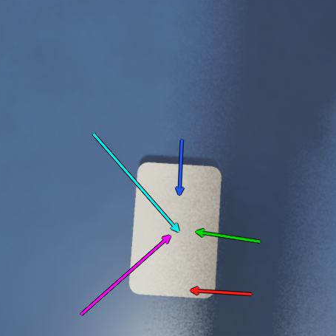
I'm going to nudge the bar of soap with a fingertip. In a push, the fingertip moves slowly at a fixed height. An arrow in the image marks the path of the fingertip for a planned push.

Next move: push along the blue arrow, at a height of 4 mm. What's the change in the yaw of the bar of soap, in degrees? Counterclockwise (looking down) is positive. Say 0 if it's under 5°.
0
